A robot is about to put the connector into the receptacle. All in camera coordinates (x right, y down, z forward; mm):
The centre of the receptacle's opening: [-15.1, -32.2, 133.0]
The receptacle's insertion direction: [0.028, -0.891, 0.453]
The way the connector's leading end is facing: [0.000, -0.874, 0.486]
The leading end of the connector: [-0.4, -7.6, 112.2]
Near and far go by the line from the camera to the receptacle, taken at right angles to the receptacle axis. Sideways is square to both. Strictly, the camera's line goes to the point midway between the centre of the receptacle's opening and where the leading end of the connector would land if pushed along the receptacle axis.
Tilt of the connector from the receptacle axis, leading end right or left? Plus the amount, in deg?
1.4° left
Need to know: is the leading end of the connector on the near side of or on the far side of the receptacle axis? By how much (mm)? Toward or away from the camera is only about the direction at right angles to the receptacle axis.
8.9 mm to the near side
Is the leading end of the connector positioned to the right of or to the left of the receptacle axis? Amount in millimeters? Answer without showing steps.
14.8 mm right
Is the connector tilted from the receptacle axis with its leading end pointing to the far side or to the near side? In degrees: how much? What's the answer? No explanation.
2.3° to the far side
